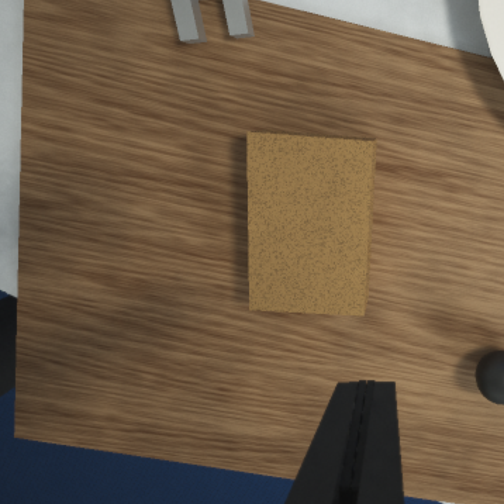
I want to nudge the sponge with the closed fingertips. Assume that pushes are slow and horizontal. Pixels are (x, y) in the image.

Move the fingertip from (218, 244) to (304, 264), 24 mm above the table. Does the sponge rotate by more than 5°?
Yes
